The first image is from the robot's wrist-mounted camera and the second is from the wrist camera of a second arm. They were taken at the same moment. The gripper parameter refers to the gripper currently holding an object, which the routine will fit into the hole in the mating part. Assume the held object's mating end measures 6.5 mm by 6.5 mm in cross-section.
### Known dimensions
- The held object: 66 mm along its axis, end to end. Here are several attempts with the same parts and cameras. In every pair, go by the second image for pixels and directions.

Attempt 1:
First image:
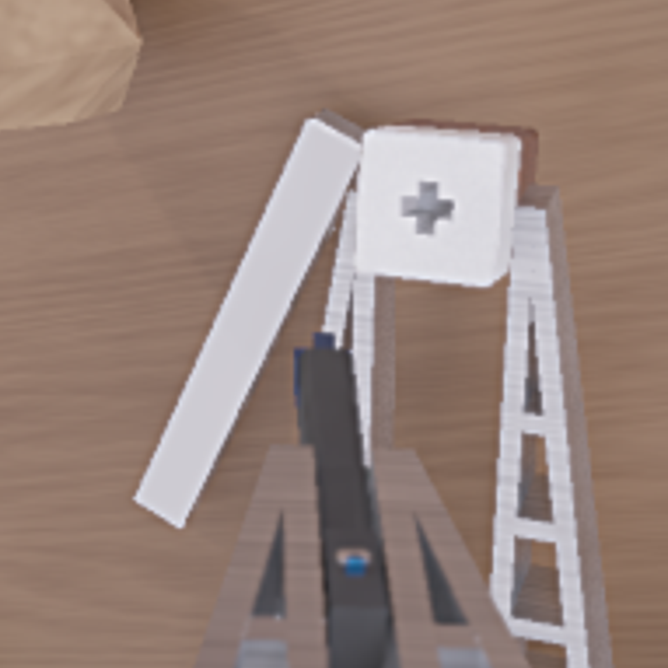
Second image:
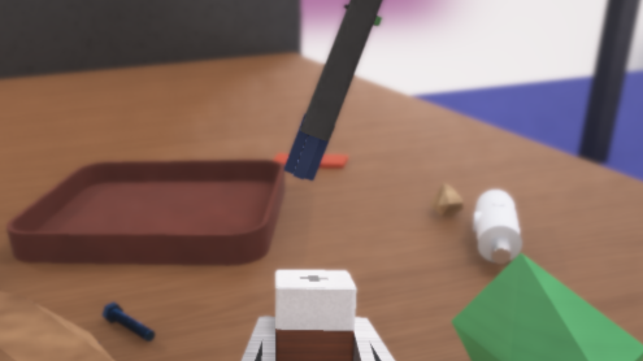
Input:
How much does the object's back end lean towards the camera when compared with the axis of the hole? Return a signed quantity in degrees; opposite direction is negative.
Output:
7
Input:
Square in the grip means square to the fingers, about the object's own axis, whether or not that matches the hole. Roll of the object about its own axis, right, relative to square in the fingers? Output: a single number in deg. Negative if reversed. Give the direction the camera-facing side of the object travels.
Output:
0

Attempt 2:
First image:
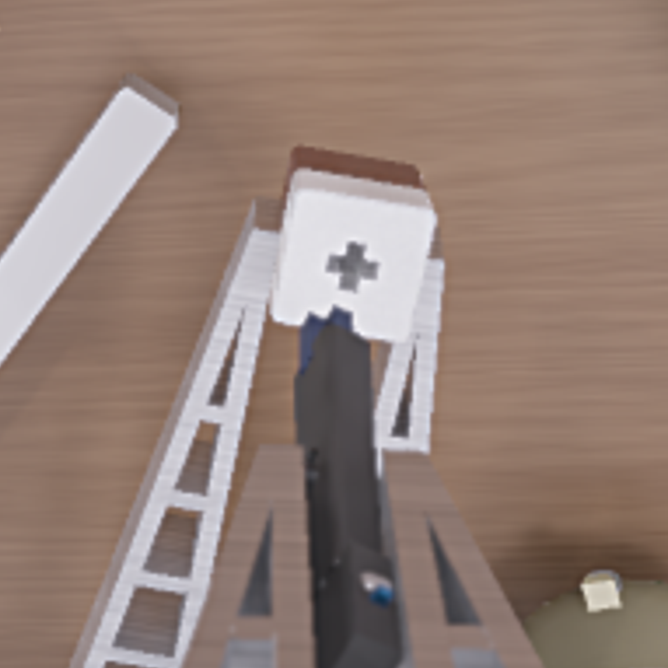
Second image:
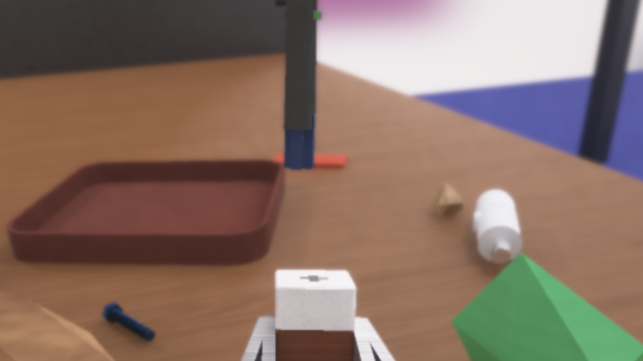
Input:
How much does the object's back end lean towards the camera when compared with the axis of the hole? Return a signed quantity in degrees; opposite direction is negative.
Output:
5
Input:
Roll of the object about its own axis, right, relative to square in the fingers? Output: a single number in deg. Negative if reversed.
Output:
-24

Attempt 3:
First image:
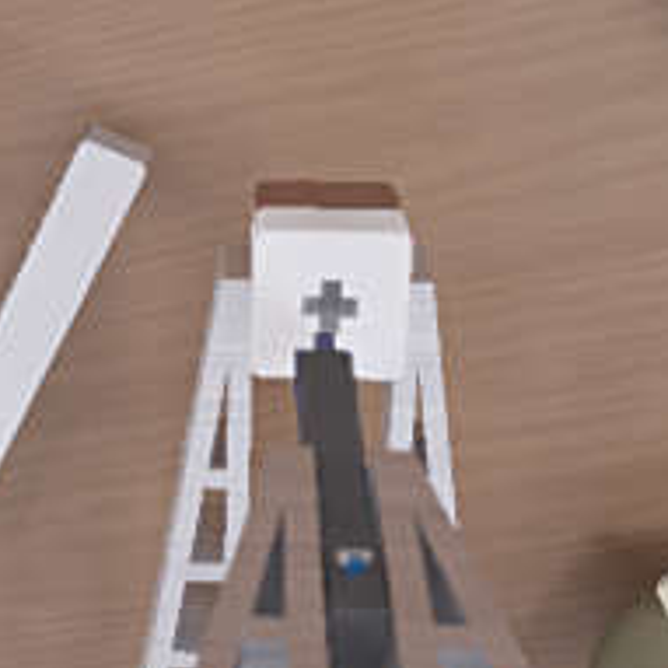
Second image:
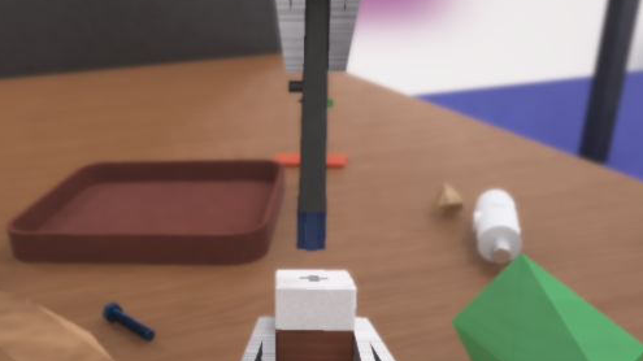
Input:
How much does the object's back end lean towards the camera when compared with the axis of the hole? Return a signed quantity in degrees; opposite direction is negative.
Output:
0
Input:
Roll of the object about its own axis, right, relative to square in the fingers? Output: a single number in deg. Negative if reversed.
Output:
0

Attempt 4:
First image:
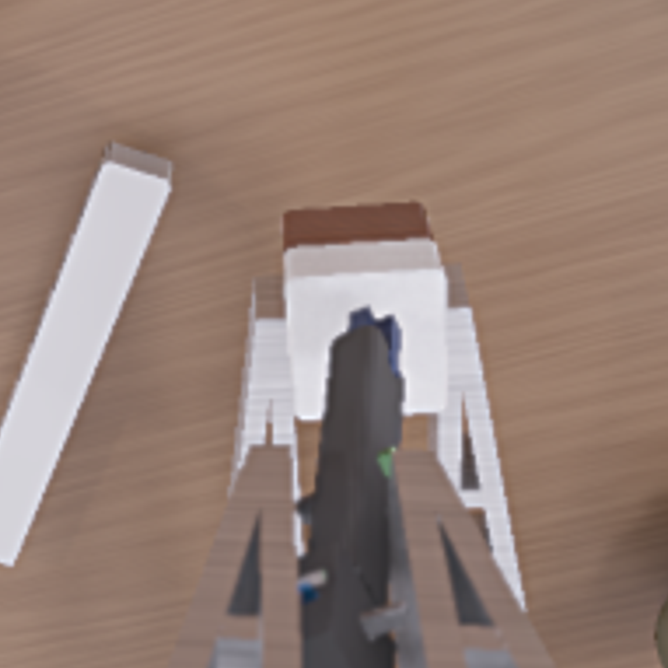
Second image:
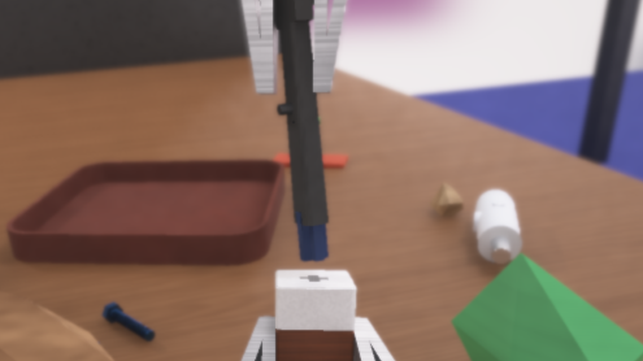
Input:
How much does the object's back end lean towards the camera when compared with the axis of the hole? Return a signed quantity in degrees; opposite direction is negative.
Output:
1
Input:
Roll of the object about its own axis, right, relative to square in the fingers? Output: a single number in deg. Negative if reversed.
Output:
29
